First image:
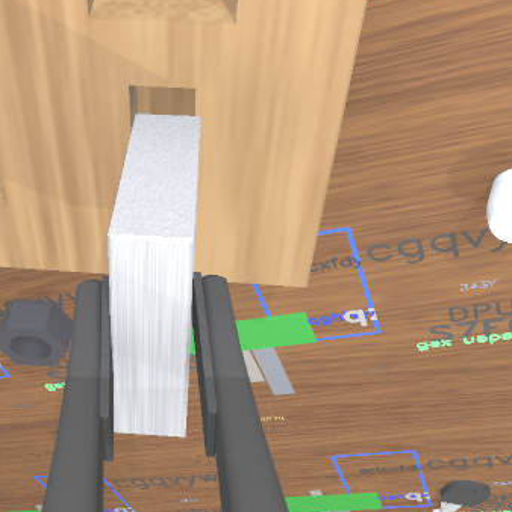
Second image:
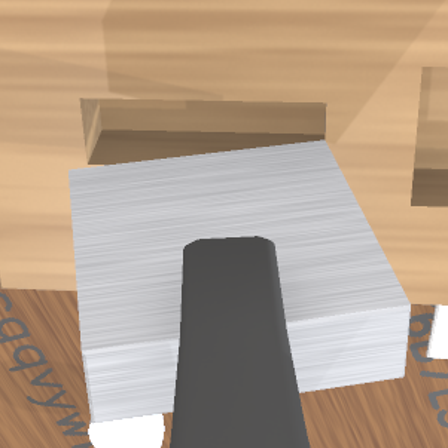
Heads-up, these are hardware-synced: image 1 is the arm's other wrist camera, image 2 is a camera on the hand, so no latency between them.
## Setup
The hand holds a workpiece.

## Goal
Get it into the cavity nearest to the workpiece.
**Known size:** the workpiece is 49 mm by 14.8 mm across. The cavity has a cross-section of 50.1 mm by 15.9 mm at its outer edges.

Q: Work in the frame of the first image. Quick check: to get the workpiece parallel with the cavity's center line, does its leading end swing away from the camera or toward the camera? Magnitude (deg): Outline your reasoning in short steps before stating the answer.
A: Leading end at (166, 205)
50 mm back along its center line: (149, 344)
If it were straight, that would be at (146, 388)
The difference has a component of 36.0 px toward the camera
At about 2.71 px/mm, that's 36.0 / 2.71 = 13.3 mm
Its tail end leans asin(13.3 / 50) = 15° that way, so its leading end points away from the camera
Answer: toward, 15°

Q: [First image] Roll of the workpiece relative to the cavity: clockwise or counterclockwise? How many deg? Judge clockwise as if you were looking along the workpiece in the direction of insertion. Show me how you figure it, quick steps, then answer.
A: Across its leading end, its midline runs from (138, 203) to (194, 206)
Matched to the cavity, that would run from (138, 203) to (194, 206)
So it's rolled about 0°
Answer: 0°

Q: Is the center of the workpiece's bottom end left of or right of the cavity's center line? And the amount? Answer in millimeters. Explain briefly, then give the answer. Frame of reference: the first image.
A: Leading end at (166, 205), cavity at (162, 162)
Gap along the axis ≈ 15.9 mm
Pushed straight in, it lands at (171, 160)
Its miss has a component of 8.4 px right
Scale that way ≈ 3.86 px/mm
Offset = 8.4 / 3.86 = 2.2 mm
Answer: right, 2.2 mm

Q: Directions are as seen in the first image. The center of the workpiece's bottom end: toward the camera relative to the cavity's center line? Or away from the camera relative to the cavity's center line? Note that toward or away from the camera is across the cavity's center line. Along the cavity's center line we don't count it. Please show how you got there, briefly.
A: The first image: leading end at (166, 205), cavity at (162, 162)
The second image: leading end at (200, 185), cavity at (203, 134)
Let g be the gap along the axis, d the offset away from the first image's camera, and s the offset to the right in the first image
s ≈ 2.2 mm
In the first image it looks 10.1 mm out along the axis: 0.7 g + 0.72 d - 0.01 s = 10.1
In the second image it looks 1.7 mm across the axis (right is positive): -0.99 d + 0.15 s = 1.7
Solving: g = 15.9 mm, d = -1.4 mm
Answer: toward
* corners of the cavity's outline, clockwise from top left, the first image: (128, 85), (195, 88), (191, 228), (135, 224)
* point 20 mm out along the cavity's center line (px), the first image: (155, 220)
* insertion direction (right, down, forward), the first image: [0.10, -0.71, 0.70]
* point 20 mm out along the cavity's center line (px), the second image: (191, 187)
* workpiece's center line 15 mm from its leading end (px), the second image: (212, 230)
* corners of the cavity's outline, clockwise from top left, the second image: (79, 98), (326, 102), (324, 170), (87, 164)
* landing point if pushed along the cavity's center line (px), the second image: (208, 144)
